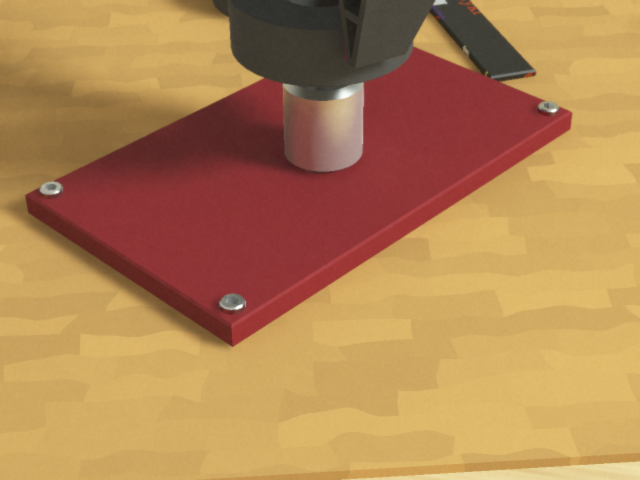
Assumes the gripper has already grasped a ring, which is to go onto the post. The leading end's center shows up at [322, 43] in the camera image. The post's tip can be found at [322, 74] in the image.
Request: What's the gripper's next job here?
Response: It's lined up and straight, so push it straight on.
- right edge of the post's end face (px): [356, 74]
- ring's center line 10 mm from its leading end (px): [321, 10]
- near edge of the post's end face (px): [323, 91]
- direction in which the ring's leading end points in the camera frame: [0.01, 0.81, 0.58]
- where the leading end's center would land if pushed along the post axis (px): [322, 74]
